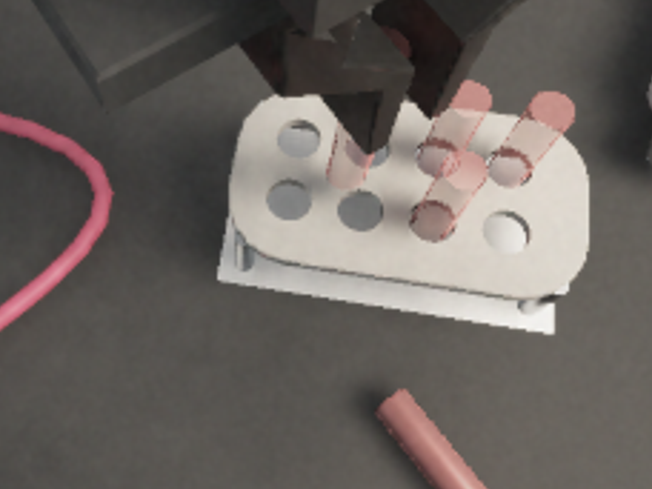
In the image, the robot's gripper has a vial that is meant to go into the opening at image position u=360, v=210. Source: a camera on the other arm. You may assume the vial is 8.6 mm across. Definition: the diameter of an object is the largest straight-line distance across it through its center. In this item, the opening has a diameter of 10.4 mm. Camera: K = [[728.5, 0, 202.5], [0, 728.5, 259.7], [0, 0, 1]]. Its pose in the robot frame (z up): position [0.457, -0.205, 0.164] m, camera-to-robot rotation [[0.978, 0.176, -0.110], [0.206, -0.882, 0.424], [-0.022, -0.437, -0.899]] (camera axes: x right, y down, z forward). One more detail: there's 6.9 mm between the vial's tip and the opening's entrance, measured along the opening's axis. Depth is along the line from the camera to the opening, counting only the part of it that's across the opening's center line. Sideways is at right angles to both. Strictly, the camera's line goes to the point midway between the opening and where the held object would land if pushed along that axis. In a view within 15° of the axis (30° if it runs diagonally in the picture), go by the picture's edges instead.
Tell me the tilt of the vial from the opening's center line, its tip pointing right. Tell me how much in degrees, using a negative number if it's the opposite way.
0
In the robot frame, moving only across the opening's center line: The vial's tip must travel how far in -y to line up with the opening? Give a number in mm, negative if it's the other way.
5
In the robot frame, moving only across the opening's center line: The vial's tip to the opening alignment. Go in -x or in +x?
+x
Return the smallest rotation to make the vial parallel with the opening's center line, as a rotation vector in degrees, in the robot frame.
[0, 0, 0]
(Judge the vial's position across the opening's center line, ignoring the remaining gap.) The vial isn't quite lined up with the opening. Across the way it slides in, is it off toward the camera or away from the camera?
away
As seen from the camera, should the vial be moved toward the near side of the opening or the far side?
near
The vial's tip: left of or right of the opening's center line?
Left
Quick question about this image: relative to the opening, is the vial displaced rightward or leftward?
It's displaced leftward.
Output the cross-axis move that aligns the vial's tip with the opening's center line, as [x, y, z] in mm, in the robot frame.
[4.9, -4.6, -0.5]
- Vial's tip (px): (345,174)
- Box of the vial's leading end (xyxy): [327, 158, 363, 190]
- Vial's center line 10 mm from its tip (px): (352,151)
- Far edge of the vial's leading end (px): (350,159)
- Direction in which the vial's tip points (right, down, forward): [0.04, 0.35, 0.94]
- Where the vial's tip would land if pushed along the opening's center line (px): (341,188)
